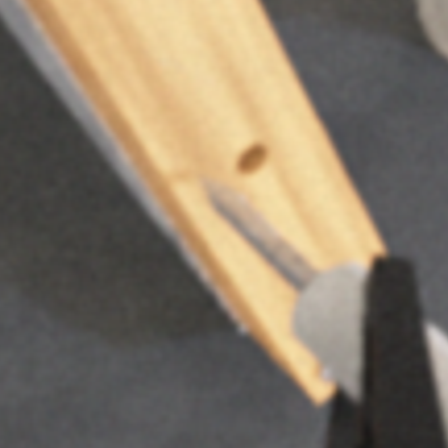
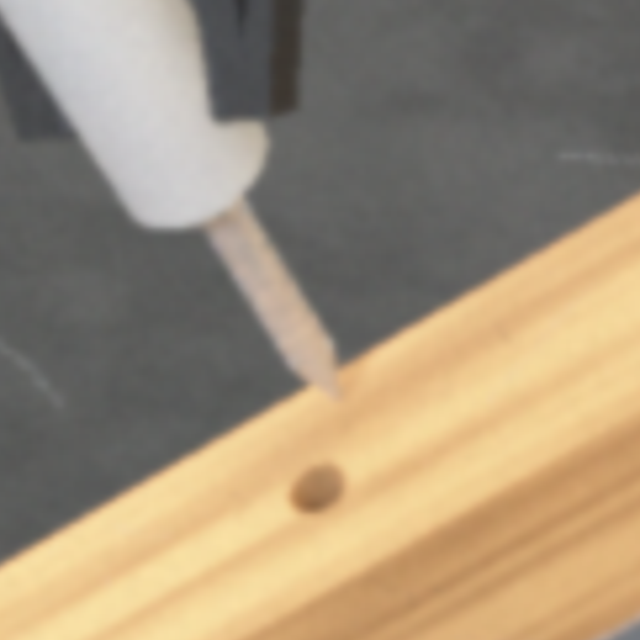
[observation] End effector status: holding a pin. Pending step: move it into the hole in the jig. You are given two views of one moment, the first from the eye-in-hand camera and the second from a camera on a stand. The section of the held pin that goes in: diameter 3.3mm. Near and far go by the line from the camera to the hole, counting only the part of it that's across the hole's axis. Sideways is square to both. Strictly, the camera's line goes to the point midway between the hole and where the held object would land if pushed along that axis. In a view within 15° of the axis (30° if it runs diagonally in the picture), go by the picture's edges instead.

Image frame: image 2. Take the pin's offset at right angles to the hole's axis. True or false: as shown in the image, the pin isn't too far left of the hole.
True
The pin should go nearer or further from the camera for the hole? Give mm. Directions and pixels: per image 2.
Nearer, 5.9 mm.
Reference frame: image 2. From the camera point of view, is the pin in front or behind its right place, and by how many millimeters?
Behind, 5.9 mm
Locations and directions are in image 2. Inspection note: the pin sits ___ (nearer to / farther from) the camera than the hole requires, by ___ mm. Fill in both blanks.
Farther from, 5.9 mm
